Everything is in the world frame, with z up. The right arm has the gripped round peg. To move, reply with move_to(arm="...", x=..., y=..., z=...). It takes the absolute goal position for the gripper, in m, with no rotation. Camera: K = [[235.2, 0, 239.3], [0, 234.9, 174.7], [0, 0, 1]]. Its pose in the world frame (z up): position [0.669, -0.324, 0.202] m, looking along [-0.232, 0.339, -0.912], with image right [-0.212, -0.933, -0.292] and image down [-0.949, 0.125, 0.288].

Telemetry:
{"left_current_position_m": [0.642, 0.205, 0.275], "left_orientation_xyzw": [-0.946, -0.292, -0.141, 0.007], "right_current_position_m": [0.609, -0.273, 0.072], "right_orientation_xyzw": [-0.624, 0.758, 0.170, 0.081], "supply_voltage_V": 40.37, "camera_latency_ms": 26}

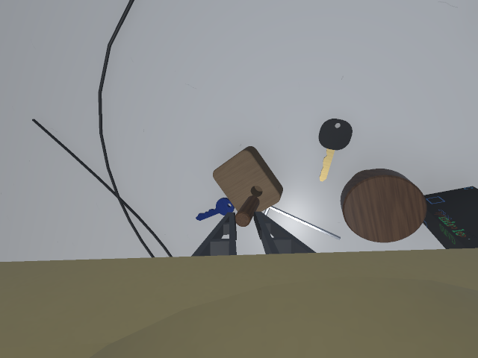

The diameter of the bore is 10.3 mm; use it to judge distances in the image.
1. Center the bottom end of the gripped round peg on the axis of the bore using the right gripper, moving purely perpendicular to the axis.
move_to(arm="right", x=0.607, y=-0.268, z=0.072)

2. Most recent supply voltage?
40.37 V
